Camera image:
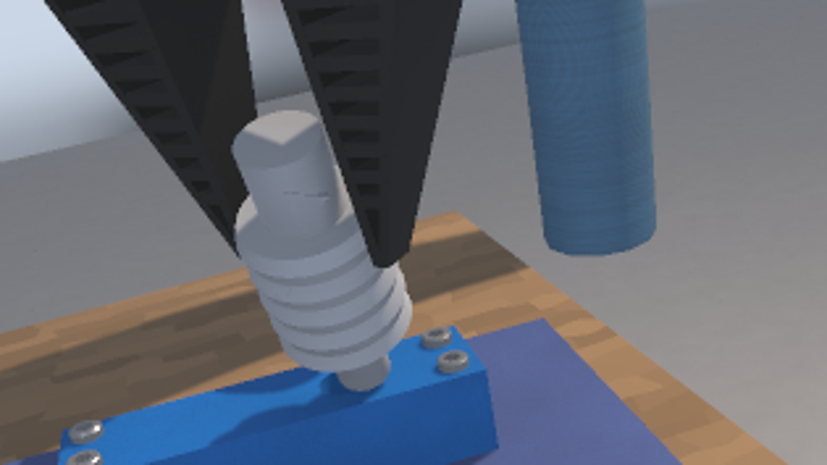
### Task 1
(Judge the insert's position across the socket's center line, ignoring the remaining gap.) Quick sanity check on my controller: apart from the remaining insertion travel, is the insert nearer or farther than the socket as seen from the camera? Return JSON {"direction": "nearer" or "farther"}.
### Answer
{"direction": "nearer"}
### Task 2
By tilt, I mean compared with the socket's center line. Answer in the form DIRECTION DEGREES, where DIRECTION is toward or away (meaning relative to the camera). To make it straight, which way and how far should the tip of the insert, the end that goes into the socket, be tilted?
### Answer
toward 20
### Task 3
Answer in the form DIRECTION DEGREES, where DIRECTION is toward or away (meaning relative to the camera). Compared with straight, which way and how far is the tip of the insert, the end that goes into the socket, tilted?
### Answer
away 20
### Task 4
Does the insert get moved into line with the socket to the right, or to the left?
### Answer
left
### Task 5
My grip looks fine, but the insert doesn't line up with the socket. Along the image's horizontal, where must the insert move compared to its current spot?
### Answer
To the left of it.
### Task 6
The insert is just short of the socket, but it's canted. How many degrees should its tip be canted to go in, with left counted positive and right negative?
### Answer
+5°
